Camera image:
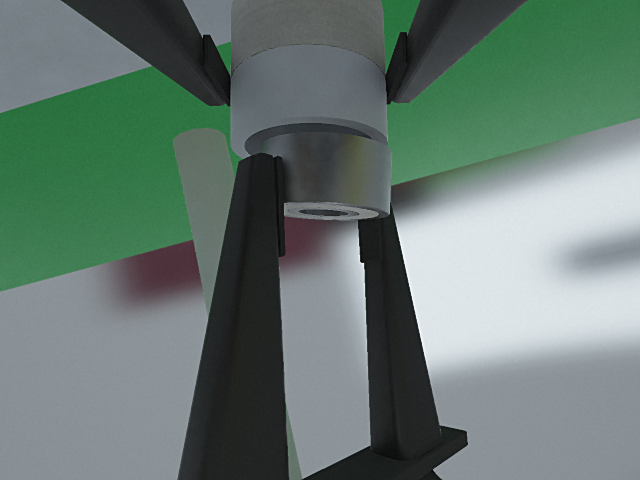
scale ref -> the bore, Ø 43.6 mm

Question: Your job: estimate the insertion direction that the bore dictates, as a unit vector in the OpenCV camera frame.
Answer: [-0.02, -1.00, 0.10]
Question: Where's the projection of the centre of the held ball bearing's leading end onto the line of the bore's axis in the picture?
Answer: [309, 156]
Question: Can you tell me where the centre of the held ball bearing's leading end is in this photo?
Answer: [326, 153]
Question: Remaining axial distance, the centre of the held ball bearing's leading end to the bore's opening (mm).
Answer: 3 mm
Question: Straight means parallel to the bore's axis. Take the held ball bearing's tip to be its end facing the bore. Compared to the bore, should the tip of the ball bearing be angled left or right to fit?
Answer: Left.
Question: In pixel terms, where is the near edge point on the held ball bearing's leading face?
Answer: [327, 132]
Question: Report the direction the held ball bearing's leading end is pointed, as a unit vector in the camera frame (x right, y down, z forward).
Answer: [0.05, -1.00, 0.04]
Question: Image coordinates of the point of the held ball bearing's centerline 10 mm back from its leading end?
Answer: [324, 183]
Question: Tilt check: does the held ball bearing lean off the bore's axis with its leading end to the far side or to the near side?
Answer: near side
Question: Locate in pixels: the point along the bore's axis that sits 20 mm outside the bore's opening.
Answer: [310, 207]
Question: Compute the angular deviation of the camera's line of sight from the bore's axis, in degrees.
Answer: 70.7°
